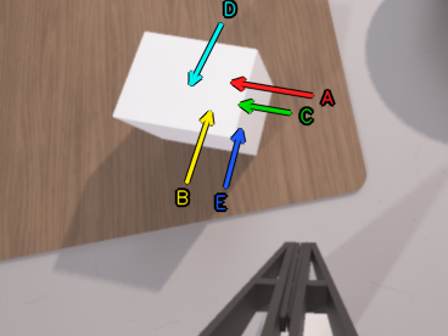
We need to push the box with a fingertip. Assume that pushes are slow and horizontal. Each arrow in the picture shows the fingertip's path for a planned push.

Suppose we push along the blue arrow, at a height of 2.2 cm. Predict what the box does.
It slides, and turns counterclockwise by about 15° (seen from above).
